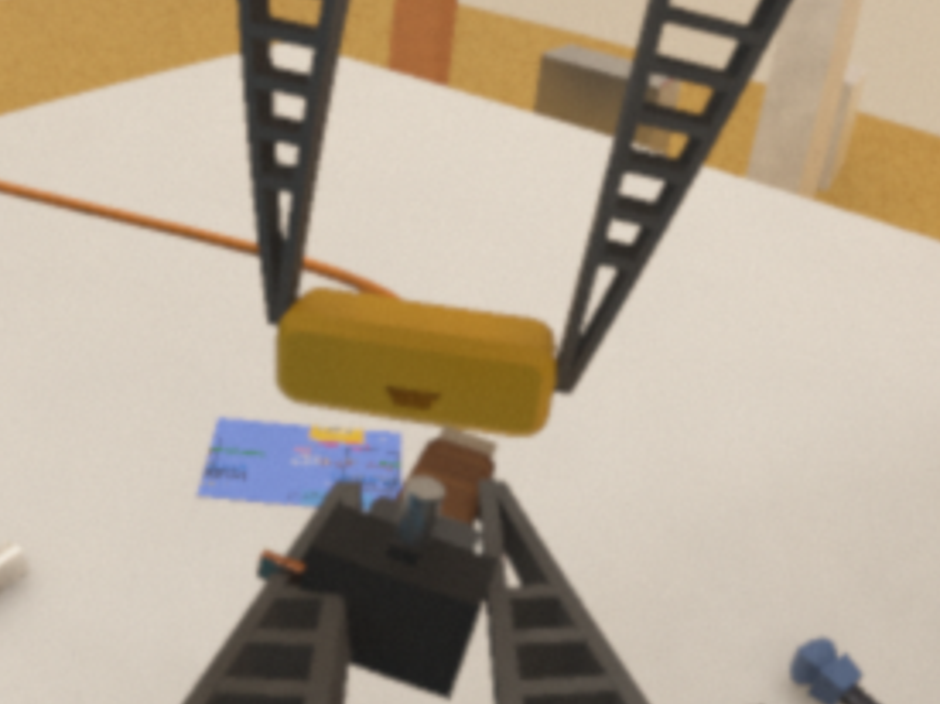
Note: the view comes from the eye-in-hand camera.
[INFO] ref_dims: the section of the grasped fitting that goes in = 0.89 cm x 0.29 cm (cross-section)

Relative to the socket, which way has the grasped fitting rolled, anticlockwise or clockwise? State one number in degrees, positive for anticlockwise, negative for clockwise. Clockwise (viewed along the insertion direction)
-8
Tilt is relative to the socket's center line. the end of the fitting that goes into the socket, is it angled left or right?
right
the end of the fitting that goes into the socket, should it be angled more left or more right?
left
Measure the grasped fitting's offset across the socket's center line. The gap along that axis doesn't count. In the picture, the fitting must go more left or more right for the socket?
More left
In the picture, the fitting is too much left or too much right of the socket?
Too much right
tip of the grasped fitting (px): [469, 441]
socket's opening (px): [411, 398]
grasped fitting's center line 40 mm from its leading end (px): [398, 590]
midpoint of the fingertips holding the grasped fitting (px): [421, 502]
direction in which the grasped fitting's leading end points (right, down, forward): [0.14, -0.19, 0.97]
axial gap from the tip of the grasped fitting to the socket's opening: 10.9 mm
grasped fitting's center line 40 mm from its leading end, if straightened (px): [439, 596]
